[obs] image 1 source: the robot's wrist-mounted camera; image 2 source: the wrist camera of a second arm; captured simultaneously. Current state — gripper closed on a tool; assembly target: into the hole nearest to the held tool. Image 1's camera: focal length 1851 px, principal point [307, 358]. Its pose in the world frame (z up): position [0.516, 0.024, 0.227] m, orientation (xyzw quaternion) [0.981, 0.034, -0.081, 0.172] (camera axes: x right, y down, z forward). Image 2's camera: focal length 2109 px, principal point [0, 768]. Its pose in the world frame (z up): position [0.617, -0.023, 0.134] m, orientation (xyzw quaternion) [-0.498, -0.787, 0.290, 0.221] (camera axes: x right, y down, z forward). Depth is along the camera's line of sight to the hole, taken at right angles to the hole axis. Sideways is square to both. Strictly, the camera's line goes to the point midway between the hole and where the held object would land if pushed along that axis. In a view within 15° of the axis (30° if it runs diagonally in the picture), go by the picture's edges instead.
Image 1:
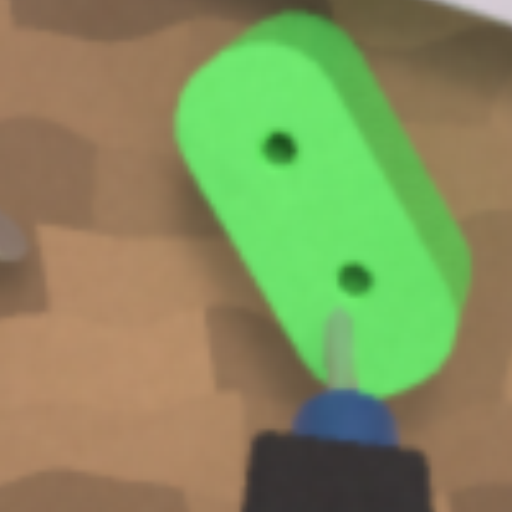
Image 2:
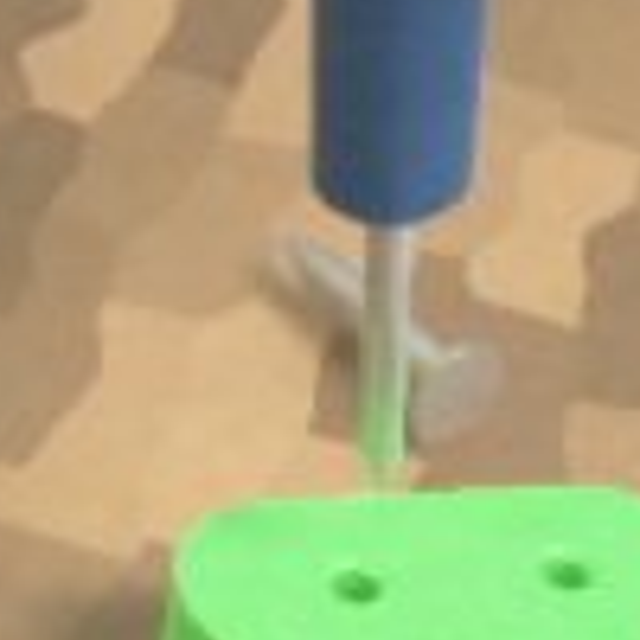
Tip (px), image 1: [338, 306]
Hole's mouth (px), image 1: [353, 282]
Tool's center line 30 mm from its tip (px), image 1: [344, 435]
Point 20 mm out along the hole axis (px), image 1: [326, 337]
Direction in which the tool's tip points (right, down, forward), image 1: [0.00, -0.45, 0.89]
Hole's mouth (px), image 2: [356, 581]
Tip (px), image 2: [379, 489]
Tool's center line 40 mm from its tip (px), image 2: [395, 41]
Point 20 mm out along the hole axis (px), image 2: [406, 378]
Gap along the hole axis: 9.2 mm
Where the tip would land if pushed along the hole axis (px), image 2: [357, 578]
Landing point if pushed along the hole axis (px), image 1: [351, 281]

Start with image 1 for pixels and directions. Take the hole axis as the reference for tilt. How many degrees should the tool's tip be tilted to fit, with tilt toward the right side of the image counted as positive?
12°

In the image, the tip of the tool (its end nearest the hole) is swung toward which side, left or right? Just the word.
left

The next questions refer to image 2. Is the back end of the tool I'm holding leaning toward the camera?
Yes.
